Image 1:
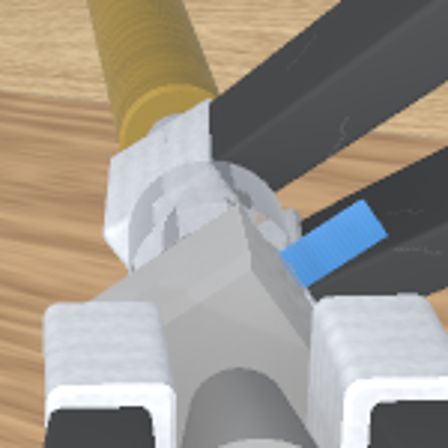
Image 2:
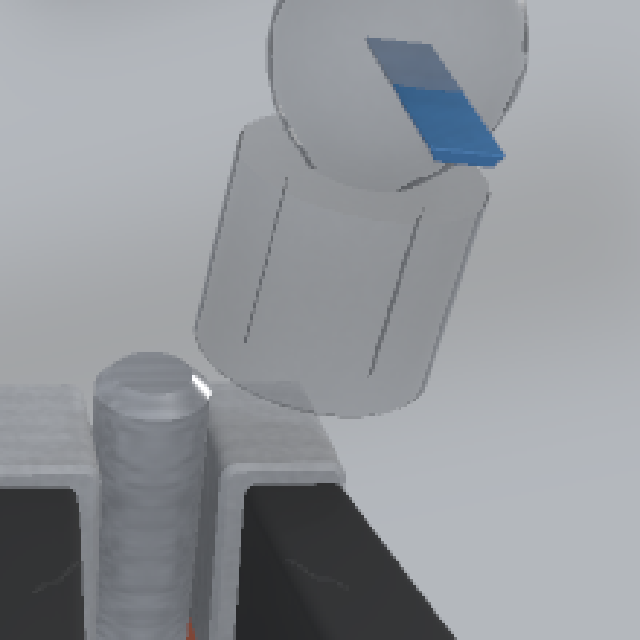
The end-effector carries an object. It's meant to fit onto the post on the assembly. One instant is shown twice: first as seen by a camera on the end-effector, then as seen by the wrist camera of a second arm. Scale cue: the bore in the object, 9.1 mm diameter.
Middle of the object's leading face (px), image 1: (206, 235)
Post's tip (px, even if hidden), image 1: (228, 307)
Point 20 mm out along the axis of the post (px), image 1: (256, 399)
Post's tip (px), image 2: (153, 372)
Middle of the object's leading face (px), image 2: (309, 352)
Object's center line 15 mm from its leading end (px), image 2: (364, 157)
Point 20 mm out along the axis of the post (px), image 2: (171, 117)
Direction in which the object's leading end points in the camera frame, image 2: [-0.11, 0.83, 0.55]
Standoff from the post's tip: 3.7 mm
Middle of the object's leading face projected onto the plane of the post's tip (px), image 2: (303, 396)
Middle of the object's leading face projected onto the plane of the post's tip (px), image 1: (202, 221)
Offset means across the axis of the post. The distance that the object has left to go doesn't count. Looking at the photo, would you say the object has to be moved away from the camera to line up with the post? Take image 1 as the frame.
Yes
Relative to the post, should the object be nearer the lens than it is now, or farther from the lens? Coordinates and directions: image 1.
Farther
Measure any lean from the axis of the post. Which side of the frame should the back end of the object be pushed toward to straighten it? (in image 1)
Right
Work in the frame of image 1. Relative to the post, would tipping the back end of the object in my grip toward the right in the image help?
Yes
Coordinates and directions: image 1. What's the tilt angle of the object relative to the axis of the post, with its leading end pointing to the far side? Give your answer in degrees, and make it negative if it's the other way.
7
